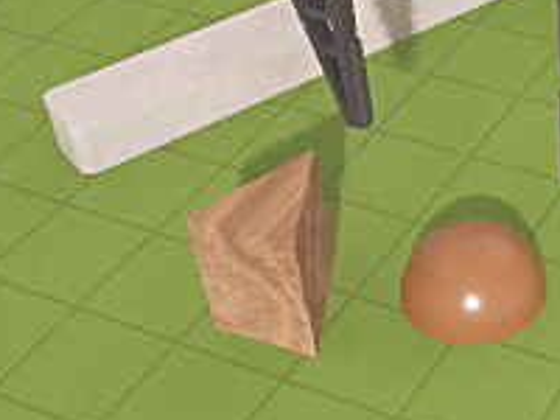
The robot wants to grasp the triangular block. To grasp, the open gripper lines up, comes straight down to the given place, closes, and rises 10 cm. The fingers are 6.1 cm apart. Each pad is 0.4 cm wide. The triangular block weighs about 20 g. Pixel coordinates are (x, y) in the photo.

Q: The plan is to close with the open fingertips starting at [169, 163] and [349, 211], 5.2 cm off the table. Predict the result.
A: A finger catches its edge, and pushes it aside.
